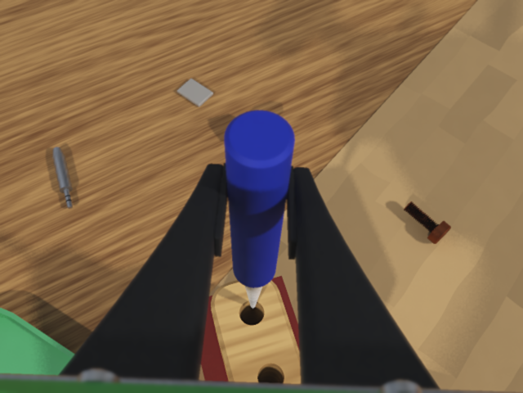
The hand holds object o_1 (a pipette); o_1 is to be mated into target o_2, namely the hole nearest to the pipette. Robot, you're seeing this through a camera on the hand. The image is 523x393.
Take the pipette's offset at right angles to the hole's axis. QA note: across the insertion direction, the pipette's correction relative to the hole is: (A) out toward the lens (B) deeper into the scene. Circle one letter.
A
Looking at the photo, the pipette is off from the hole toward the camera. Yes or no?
No
